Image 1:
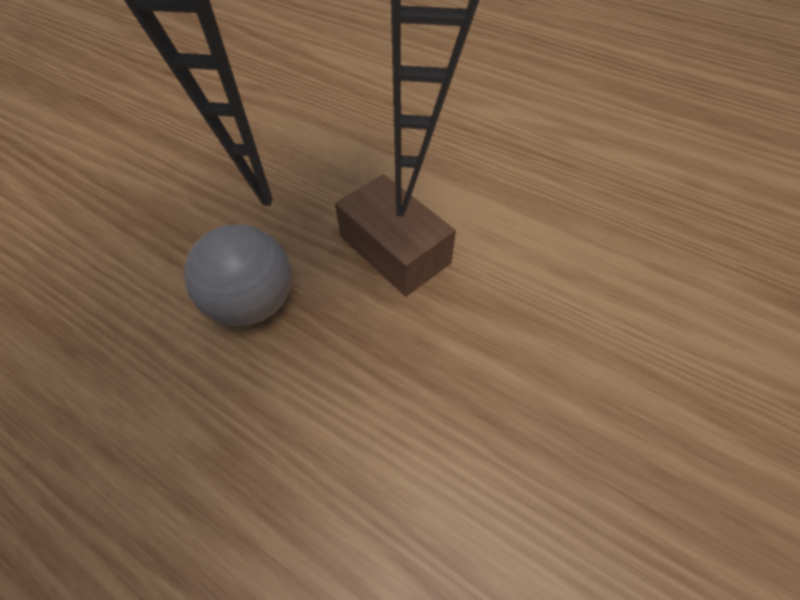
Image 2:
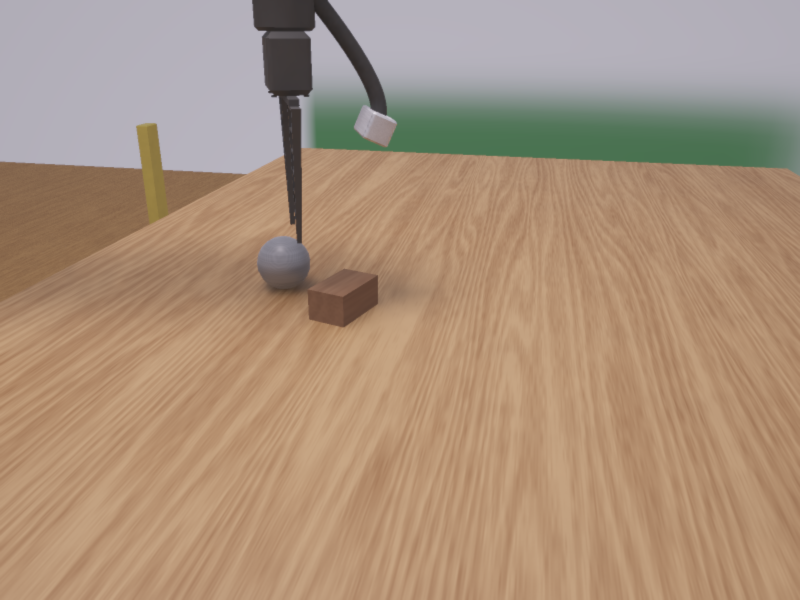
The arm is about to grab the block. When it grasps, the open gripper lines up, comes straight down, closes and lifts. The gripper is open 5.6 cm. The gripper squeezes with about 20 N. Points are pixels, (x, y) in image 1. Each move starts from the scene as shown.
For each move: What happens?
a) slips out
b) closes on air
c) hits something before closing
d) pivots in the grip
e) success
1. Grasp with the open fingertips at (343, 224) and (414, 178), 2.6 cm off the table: e
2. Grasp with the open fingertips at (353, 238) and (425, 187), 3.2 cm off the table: b
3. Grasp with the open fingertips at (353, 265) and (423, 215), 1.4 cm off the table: e
